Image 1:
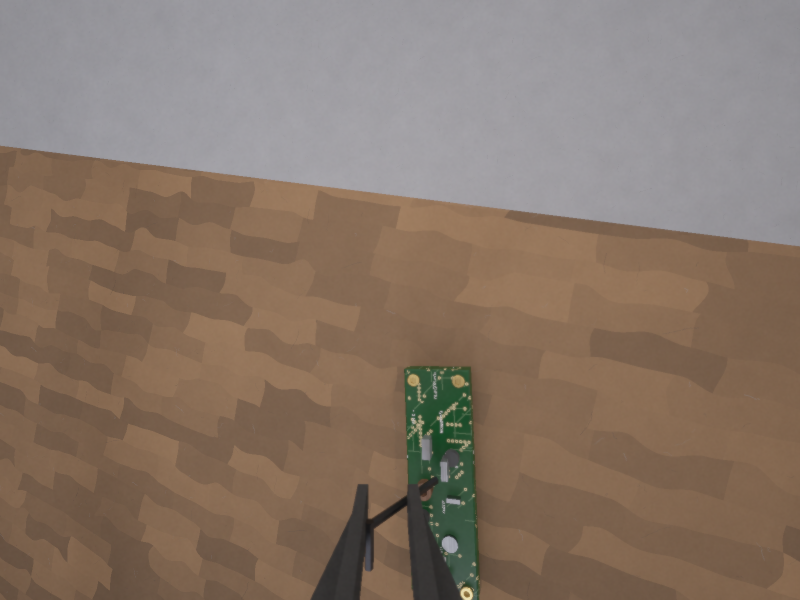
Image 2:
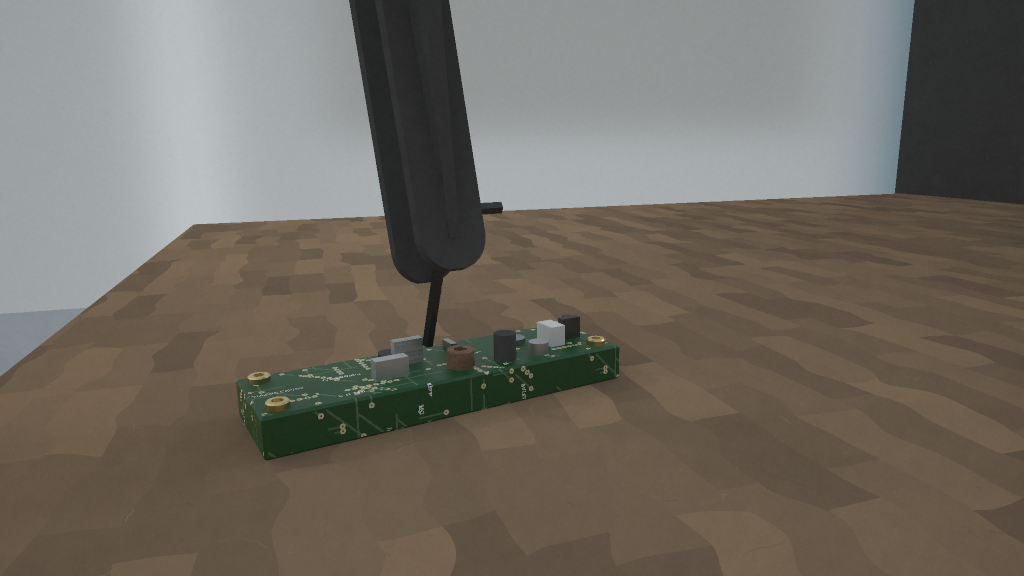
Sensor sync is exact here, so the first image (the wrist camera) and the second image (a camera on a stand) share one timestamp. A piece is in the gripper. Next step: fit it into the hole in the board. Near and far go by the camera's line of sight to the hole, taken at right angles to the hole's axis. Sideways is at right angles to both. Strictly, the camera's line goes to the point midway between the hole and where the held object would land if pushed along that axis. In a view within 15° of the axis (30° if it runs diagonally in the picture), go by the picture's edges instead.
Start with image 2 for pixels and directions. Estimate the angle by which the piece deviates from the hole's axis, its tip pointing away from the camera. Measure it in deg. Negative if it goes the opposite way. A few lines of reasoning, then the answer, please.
If it were straight, the piece would be seen about 73° from end-on
It's seen about 52° from end-on
Its back end leans 73 - 52 = 21° closer to the camera, so its tip points farther from the camera
Final answer: 21
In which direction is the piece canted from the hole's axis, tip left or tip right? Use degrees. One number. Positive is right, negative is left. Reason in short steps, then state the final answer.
Tip at (427, 344)
20 mm back along its center line: (435, 290)
If it were straight, that would be at (425, 280)
The difference has a component of 10.4 px right
At about 3.42 px/mm, that's 10.4 / 3.42 = 3.0 mm
Its back end leans asin(3.0 / 20) = 9° that way, so its tip points left
Final answer: -9
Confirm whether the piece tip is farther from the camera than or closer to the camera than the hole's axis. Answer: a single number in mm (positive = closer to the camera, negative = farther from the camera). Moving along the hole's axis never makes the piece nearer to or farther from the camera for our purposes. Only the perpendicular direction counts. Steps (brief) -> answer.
Image 2: tip at (427, 344), hole at (460, 348)
Image 1: tip at (436, 479), hole at (422, 492)
Let g be the gap along the axis, d the offset away from image 2's camera, and s the offset to the right in image 2
s ≈ -9.8 mm
In image 2 it looks 1.6 mm out along the axis: 0.96 g + 0.29 d + 0.01 s = 1.6
In image 1 it looks 3.4 mm across the axis (right is positive): 1.0 d = 3.4
Solving: g = 0.7 mm, d = 3.4 mm
Final answer: -3.4
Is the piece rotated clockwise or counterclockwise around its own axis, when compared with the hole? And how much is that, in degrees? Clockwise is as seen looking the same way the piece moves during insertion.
Can't tell exactly from this view: somewhere between 25° clockwise and 5° counterclockwise. A closer look or another angle would help.
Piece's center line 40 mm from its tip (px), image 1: (380, 518)
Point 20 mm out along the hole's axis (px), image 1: (412, 516)
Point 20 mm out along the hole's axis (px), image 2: (458, 283)
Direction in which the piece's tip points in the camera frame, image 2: [-0.18, 0.83, 0.54]
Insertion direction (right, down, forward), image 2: [0.01, 0.98, 0.21]
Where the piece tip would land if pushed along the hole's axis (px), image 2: (427, 346)
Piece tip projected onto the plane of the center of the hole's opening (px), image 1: (436, 479)
